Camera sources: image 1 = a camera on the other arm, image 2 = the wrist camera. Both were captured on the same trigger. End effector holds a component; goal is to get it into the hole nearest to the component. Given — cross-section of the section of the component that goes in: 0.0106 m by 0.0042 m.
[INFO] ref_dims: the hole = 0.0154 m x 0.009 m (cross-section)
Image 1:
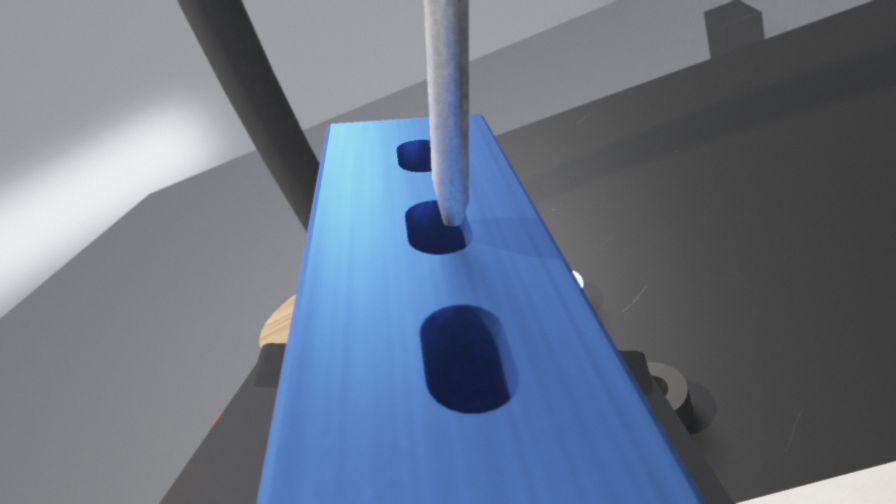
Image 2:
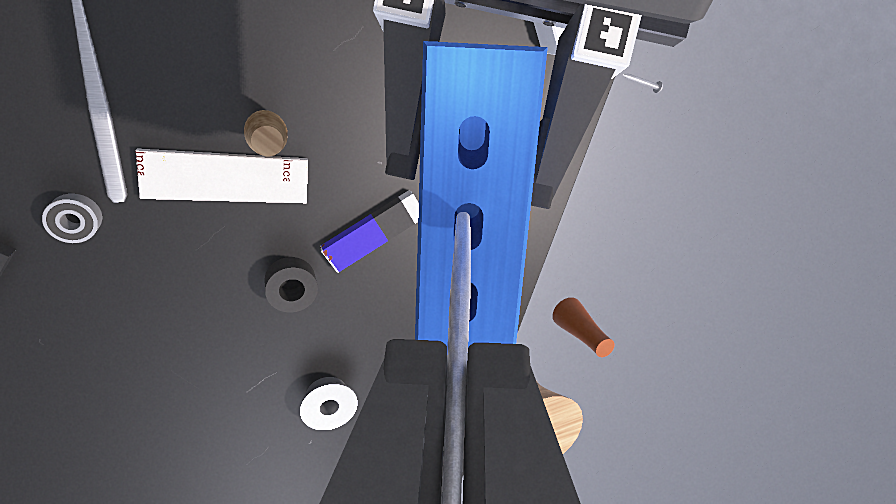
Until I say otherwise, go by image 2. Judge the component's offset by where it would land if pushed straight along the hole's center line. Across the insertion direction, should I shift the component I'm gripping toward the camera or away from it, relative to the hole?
I should shift it away from the camera.

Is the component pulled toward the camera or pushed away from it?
pulled

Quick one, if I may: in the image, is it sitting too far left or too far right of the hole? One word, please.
left

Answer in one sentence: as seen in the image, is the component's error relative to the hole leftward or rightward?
Its error is leftward.

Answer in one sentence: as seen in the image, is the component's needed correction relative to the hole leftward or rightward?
Its needed correction is rightward.
